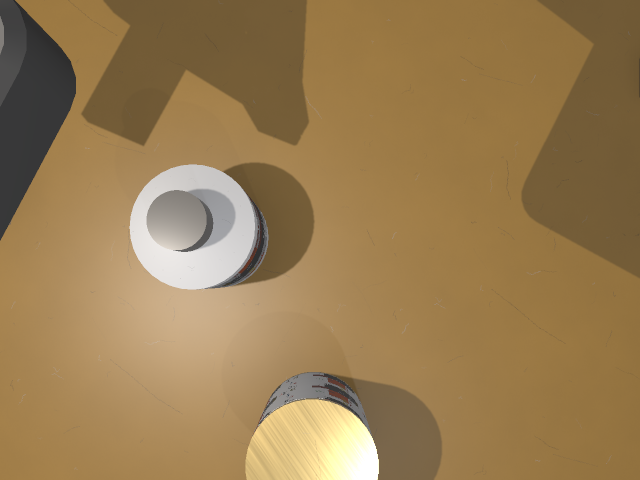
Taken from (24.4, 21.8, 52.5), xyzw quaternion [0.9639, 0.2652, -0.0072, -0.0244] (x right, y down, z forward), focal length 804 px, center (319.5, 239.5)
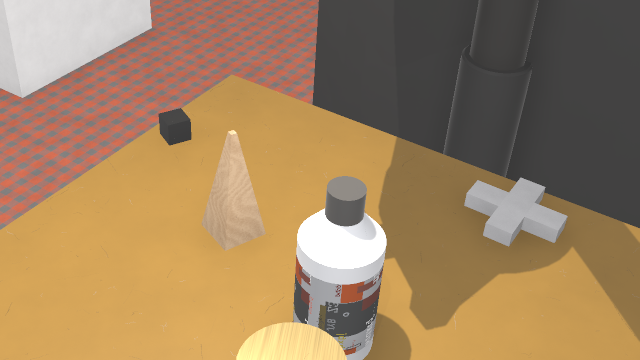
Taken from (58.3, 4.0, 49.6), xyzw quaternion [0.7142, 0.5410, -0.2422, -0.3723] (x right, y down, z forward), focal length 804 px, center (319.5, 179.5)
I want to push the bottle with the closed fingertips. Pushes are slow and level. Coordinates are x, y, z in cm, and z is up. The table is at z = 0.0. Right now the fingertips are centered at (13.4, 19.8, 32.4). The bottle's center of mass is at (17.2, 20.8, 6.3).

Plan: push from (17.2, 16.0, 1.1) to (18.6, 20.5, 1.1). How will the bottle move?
It slides along, and stays upright.
